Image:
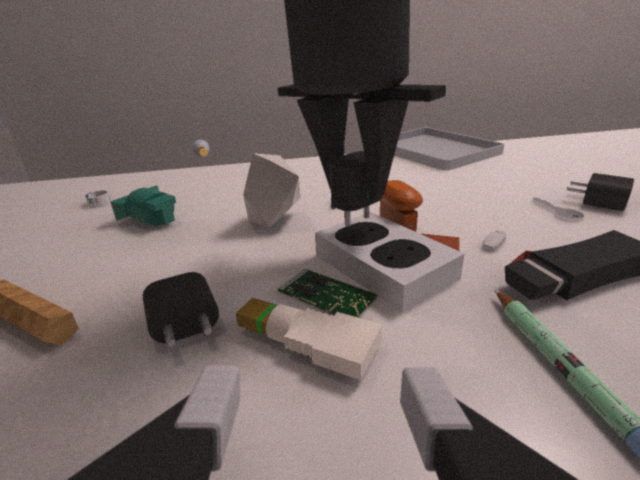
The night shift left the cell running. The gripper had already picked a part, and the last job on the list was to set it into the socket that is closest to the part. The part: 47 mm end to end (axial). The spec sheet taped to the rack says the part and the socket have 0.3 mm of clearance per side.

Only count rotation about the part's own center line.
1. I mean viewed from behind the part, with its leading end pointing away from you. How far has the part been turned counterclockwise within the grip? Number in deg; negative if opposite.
-8
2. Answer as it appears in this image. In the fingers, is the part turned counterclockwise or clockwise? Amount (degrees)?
Clockwise, 8 degrees
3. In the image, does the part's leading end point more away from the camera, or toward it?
Away
